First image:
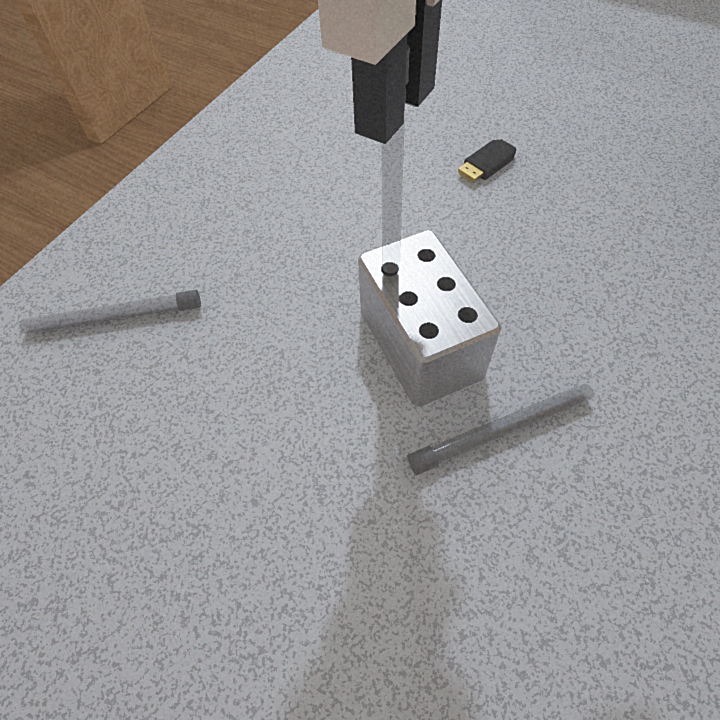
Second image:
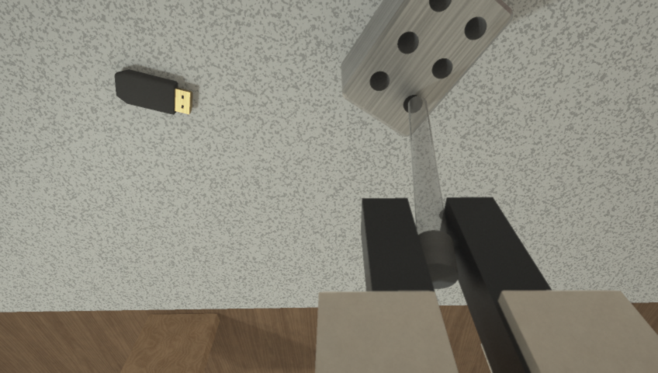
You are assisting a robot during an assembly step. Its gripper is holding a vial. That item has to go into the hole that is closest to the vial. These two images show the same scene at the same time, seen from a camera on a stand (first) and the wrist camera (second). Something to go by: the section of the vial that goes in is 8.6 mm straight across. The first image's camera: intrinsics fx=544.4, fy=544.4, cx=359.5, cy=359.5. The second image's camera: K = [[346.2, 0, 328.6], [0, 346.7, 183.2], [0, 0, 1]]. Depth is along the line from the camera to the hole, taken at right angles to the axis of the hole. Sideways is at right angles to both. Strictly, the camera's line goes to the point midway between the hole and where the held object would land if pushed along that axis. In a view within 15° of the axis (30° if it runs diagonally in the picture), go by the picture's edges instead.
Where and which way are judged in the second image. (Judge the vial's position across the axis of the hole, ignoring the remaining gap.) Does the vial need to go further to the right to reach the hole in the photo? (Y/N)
N
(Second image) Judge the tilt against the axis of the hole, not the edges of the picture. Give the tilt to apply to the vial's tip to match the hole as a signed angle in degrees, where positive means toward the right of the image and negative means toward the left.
-9°
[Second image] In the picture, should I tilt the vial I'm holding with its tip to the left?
Yes
